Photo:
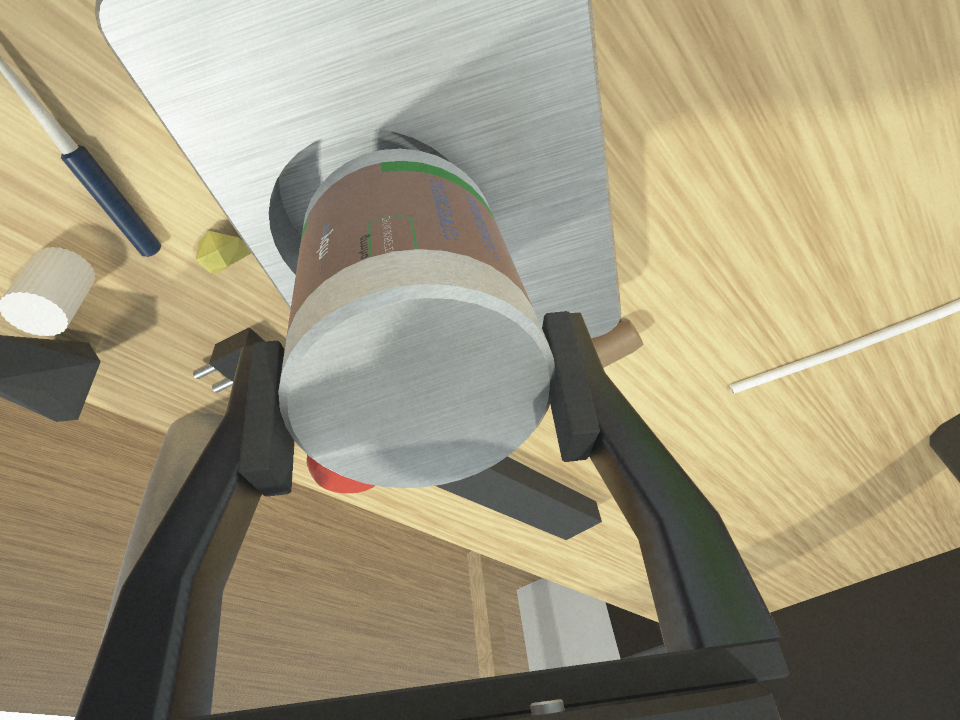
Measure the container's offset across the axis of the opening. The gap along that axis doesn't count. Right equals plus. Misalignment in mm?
8.4 mm
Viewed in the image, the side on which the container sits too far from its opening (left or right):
Right
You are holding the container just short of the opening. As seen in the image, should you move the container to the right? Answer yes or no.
No
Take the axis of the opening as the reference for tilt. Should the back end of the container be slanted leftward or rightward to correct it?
It should be slanted leftward.
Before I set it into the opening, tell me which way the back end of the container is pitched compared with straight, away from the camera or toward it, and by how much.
Toward the camera by 6°
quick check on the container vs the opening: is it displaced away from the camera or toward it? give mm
toward the camera, 1.7 mm
